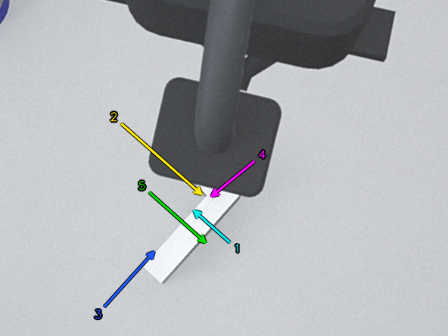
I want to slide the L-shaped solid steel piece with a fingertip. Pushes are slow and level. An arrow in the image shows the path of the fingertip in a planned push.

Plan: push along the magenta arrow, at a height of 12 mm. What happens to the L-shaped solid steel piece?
It slides along with almost no turn.
